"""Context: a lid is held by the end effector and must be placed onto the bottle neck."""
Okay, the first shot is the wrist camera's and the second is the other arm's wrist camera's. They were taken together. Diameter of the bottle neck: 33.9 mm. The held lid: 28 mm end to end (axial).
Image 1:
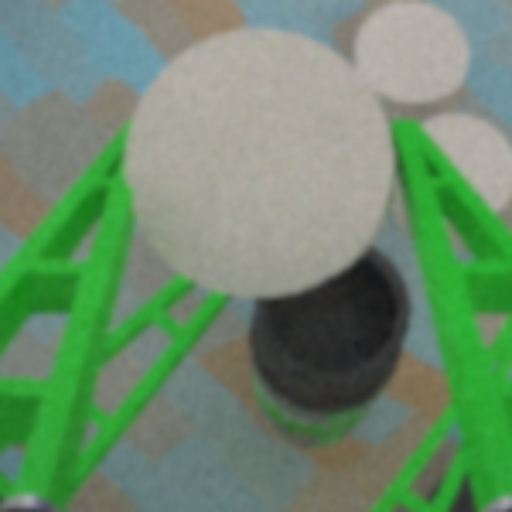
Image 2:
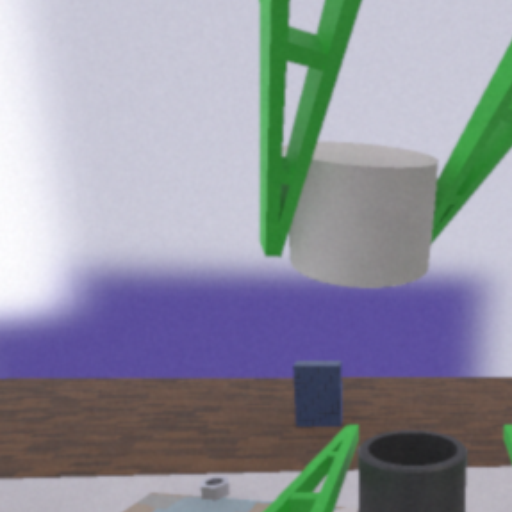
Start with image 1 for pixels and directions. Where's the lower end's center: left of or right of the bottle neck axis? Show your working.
Lower end at [281, 172], bottle neck at [333, 308]
Gap along the axis ≈ 55.5 mm
Pushed straight on, it lands at [279, 261]
Its miss has a component of 53.0 px left
Scale that way ≈ 4.63 px/mm
Offset = 53.0 / 4.63 = 11.4 mm
Final answer: left
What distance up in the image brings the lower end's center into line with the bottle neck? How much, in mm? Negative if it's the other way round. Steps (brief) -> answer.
Lower end at [281, 172], bottle neck at [333, 308]
Gap along the axis ≈ 55.5 mm
Pushed straight on, it lands at [279, 261]
Its miss has a component of 47.5 px up in the image
Scale that way ≈ 4.44 px/mm
Offset = 47.5 / 4.44 = 10.7 mm
Final answer: -10.7
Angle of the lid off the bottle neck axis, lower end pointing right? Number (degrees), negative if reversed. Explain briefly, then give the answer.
Lower end at [281, 172]
20 mm back along its center line: [264, 165]
If it were straight, that would be at [282, 126]
The difference has a component of 18.1 px left
At about 6.65 px/mm, that's 18.1 / 6.65 = 2.7 mm
Its rear end leans asin(2.7 / 20) = 8° that way, so its lower end points right
Final answer: 8
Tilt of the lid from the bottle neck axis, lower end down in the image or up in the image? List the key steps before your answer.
Lower end at [281, 172]
20 mm back along its center line: [264, 165]
If it were straight, that would be at [282, 126]
The difference has a component of 36.5 px down in the image
At about 6.16 px/mm, that's 36.5 / 6.16 = 5.9 mm
Its rear end leans asin(5.9 / 20) = 17° that way, so its lower end points up in the image
Final answer: up
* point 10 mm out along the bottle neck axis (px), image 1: [335, 297]
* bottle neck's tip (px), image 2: [412, 447]
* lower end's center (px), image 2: [361, 262]
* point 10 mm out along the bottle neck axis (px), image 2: [413, 417]
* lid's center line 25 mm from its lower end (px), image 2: [362, 167]
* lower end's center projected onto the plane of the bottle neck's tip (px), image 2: [363, 444]
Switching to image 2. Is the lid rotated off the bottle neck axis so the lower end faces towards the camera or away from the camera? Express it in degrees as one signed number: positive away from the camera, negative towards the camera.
19
